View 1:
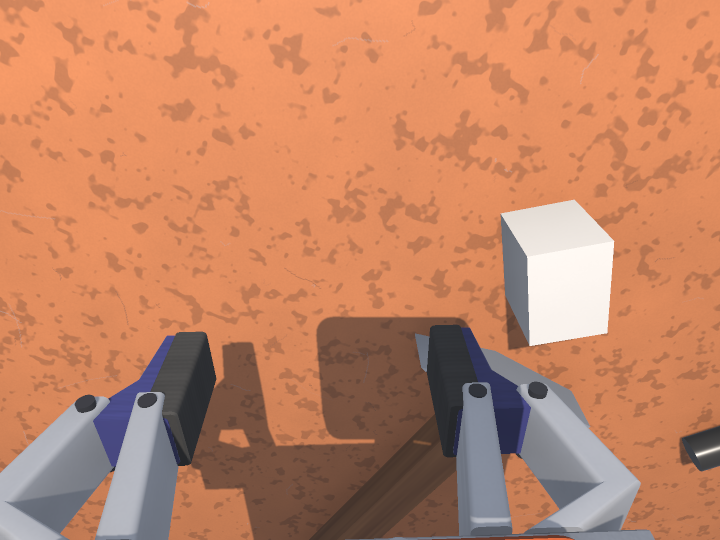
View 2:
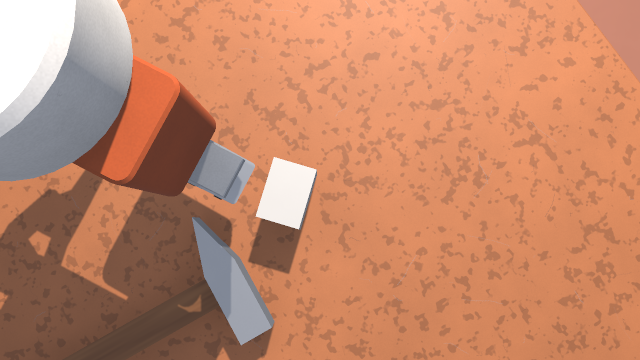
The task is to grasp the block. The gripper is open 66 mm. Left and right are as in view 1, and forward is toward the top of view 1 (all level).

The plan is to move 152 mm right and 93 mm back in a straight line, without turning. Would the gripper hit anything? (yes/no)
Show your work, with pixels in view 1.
Path of the gripper's tip: (320, 353) to (702, 520)
Height above the table: 47 mm to 47 mm
Nothing is in the way.
Answer: no
